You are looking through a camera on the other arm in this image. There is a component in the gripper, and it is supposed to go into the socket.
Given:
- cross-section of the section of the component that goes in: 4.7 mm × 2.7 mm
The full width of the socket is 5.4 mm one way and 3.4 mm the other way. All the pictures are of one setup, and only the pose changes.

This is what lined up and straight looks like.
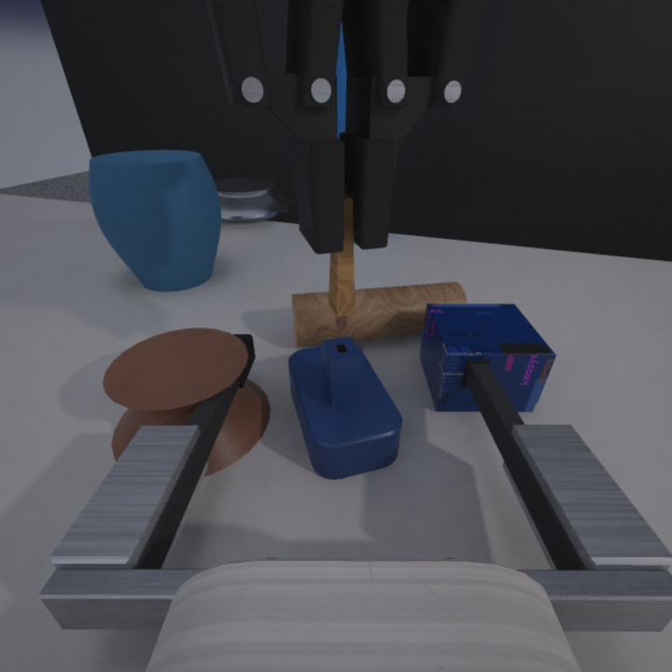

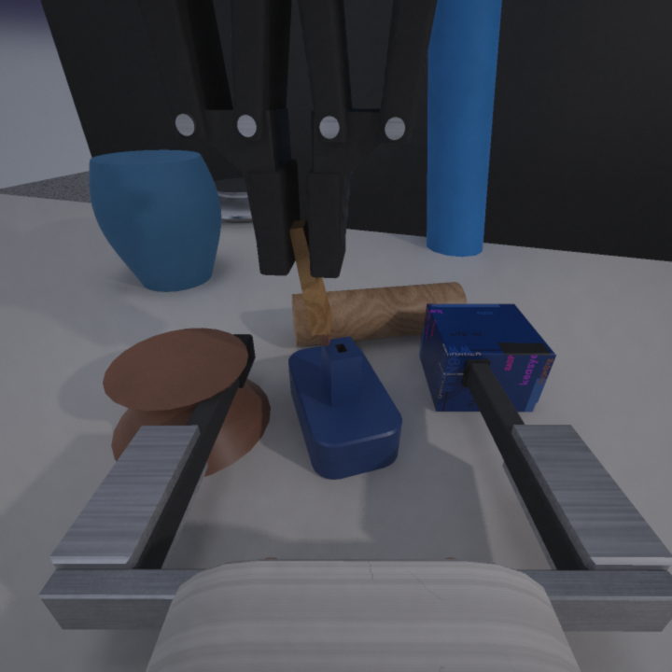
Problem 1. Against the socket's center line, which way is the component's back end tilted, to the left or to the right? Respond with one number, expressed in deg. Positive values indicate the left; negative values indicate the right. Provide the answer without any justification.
10
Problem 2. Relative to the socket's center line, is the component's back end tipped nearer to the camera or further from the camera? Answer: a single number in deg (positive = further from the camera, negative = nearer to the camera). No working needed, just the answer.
-4

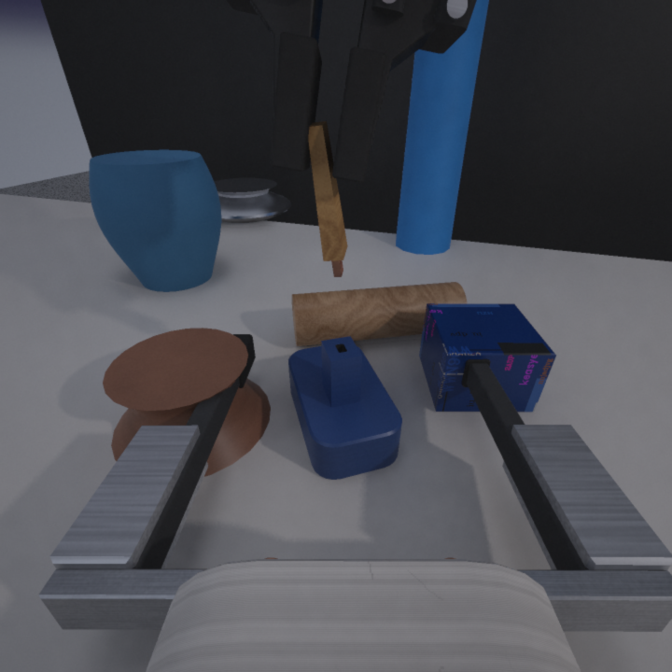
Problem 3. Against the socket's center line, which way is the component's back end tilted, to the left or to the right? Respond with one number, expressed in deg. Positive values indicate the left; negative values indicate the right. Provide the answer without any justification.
8
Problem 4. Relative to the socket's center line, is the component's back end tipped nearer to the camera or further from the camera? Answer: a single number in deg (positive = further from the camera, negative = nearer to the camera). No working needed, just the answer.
-4

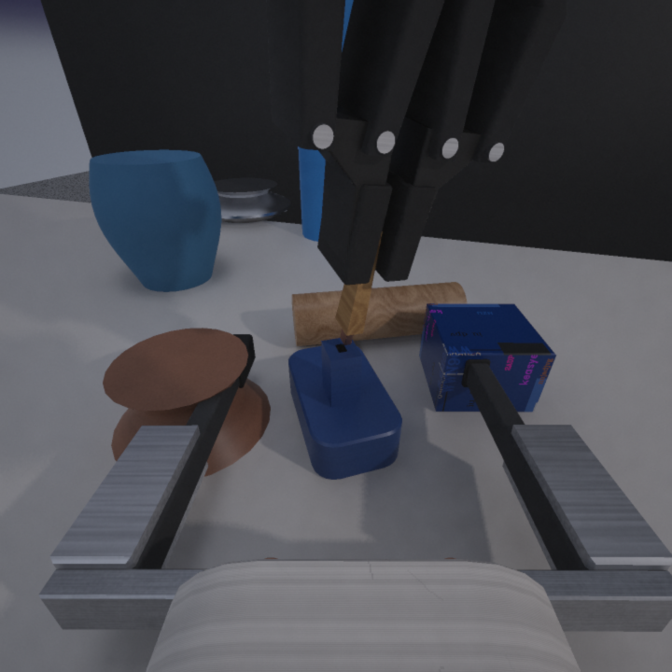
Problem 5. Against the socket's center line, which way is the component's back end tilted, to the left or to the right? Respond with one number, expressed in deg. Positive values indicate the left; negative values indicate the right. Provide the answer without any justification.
-9
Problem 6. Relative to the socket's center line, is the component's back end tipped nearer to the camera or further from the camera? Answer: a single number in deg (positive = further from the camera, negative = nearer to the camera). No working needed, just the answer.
-6

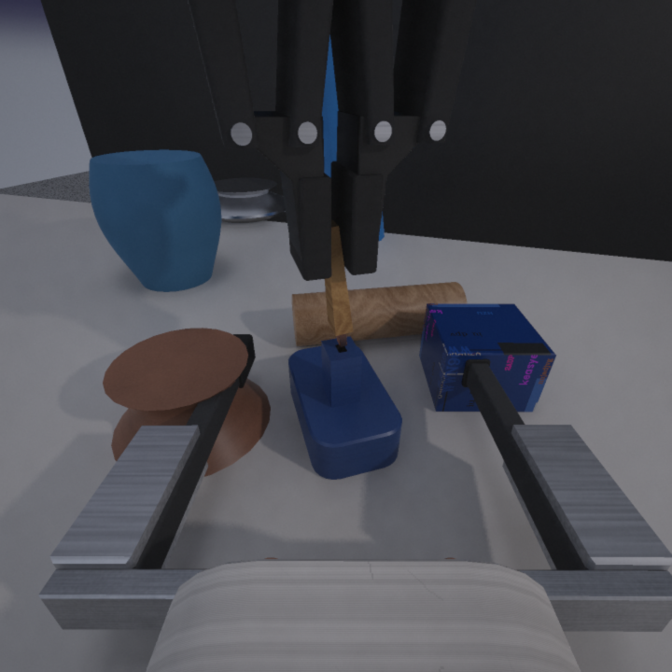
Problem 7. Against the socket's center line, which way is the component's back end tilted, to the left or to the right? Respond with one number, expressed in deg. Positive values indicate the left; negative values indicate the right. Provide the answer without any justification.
6
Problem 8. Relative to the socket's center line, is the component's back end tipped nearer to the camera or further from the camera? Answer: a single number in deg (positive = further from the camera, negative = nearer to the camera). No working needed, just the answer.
-2

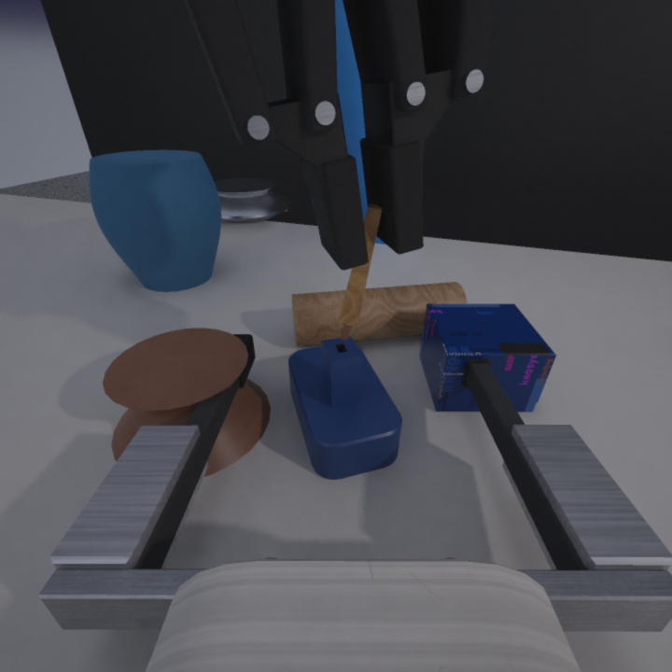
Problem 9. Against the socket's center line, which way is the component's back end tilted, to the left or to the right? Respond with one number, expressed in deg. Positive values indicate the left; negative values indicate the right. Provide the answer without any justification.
-11
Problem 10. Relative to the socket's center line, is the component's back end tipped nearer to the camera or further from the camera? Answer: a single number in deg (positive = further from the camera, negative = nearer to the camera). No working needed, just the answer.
3

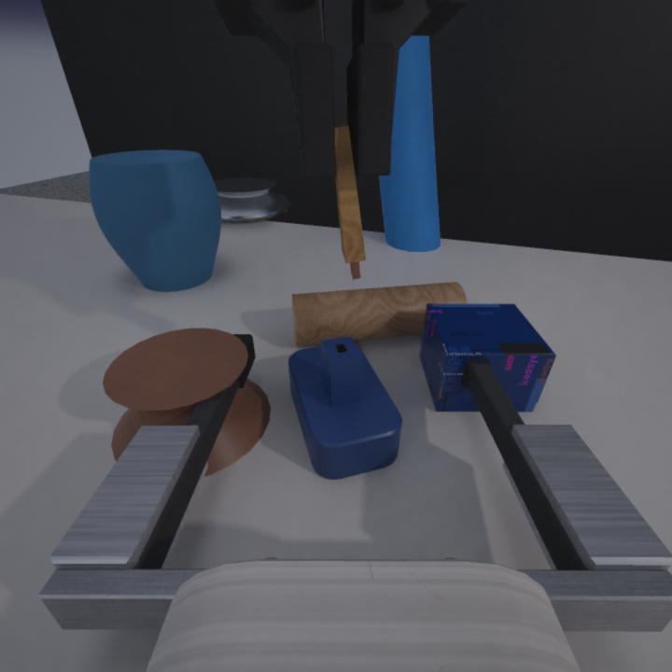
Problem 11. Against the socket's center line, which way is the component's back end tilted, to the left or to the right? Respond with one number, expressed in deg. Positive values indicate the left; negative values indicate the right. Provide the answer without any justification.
7
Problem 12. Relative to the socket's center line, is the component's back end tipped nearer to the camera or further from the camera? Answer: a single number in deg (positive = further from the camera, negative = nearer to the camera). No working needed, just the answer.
-3
